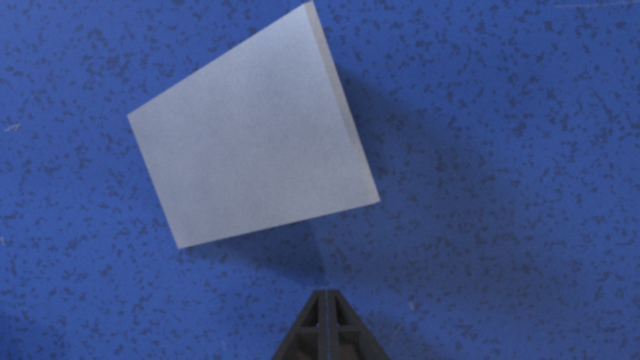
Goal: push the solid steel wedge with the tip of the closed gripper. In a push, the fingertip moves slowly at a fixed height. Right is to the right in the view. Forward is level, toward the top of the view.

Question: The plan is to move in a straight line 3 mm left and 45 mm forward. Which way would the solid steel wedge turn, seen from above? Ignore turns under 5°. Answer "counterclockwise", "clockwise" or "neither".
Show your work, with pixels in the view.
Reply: The push goes from [326, 301] to [317, 150].
In the view, it goes mostly up.
The center of mass is at [267, 140].
The push's line passes right of the center of mass.
Pushing up, right of the center of mass, turns it counterclockwise.
Answer: counterclockwise
